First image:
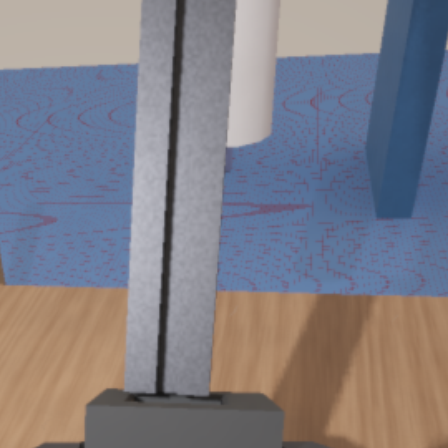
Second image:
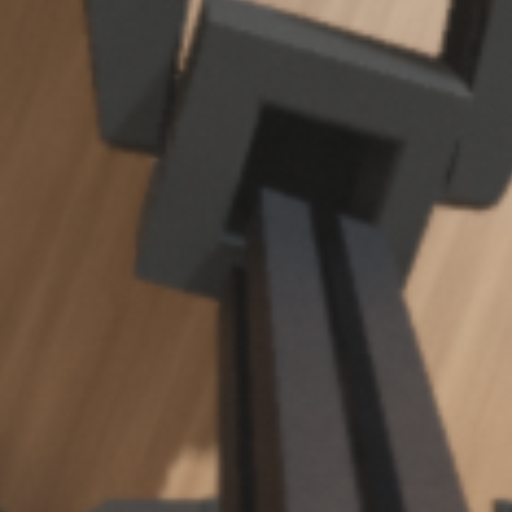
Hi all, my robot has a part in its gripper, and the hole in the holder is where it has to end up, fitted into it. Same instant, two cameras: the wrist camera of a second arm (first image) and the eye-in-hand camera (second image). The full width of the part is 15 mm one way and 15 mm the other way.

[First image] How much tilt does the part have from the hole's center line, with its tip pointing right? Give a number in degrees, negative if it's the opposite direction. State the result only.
-1.0
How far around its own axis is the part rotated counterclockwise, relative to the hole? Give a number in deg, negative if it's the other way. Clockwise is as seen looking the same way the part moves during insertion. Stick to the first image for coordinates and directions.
-2.7
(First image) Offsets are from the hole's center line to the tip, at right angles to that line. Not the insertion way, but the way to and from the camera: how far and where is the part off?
8.6 mm too far from the camera
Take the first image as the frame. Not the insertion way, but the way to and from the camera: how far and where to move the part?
8.6 mm closer to the camera
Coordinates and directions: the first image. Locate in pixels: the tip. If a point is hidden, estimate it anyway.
x=168, y=390
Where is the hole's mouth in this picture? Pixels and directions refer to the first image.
x=177, y=397
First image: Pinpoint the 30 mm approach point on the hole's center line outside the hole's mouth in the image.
x=185, y=217
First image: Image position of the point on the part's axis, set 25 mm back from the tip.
x=176, y=251
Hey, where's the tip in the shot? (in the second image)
x=299, y=269
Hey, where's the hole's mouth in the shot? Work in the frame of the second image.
x=308, y=193
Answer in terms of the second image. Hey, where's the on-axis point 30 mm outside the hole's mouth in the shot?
x=328, y=264
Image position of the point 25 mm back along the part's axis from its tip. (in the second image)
x=309, y=337
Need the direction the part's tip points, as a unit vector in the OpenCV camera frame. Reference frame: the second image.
[0.04, -0.43, 0.90]
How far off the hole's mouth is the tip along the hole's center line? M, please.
0.0004 m
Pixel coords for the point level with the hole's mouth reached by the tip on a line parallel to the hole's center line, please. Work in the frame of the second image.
x=299, y=268
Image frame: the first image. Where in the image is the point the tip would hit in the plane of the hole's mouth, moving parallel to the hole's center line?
x=168, y=393
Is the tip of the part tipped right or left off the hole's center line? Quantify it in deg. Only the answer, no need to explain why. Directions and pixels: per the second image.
1.2 degrees right
